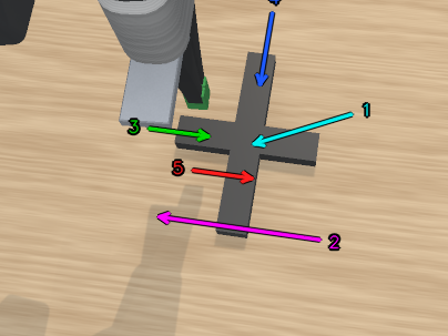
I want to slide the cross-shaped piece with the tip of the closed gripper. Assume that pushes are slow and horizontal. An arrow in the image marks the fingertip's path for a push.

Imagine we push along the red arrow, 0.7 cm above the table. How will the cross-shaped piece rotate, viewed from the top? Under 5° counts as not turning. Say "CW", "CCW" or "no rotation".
CCW
